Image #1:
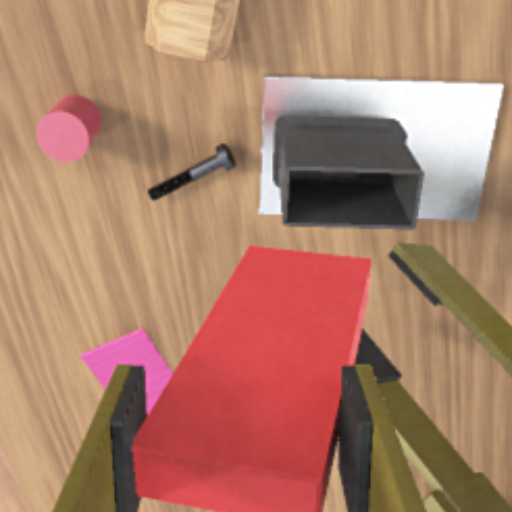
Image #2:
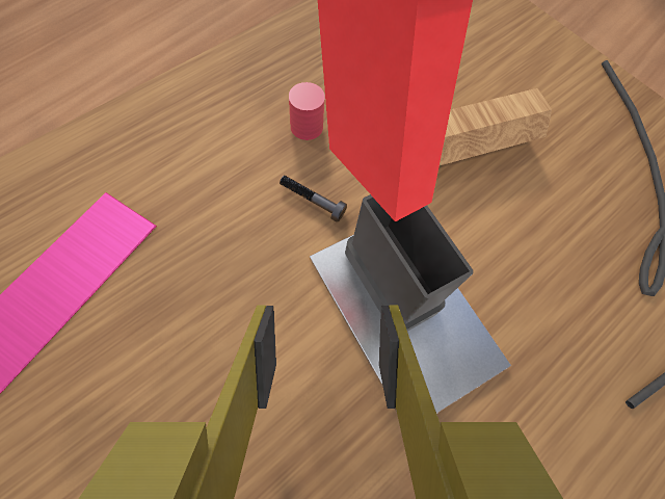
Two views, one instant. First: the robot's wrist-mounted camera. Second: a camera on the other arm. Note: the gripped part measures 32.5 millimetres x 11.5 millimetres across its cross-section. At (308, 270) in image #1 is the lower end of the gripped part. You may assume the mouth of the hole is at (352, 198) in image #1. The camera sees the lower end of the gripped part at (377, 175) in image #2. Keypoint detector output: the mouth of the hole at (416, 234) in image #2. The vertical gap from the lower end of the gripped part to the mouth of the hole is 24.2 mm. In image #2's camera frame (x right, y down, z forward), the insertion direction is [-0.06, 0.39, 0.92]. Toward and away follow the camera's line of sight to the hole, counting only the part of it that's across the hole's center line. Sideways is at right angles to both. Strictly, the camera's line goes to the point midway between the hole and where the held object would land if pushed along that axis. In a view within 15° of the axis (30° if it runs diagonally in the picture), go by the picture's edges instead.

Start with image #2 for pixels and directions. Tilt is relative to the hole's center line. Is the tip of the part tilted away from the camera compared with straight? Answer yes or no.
no
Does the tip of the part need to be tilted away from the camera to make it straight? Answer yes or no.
yes
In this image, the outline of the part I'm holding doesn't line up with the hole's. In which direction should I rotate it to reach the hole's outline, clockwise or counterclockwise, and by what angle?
Clockwise, 2°.
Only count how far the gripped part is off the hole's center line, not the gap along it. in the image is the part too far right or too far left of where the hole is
too far left
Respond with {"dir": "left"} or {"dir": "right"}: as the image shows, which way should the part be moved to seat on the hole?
{"dir": "right"}
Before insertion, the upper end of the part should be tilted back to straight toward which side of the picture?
Right
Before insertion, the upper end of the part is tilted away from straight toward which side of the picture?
Left
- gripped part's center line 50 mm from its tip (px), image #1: (266, 378)
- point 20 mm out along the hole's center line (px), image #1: (361, 227)
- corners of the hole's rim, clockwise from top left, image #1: (289, 170), (419, 174), (412, 226), (286, 222)
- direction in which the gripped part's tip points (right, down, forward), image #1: [0.24, -0.44, 0.86]
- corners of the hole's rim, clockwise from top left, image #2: (366, 200), (406, 181), (469, 271), (427, 294)
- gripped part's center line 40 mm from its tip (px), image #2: (383, 31)
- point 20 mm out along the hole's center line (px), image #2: (433, 204)
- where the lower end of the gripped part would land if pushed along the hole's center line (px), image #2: (366, 216)
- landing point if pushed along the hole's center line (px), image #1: (303, 232)
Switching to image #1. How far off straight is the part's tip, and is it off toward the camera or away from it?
4°, away from the camera
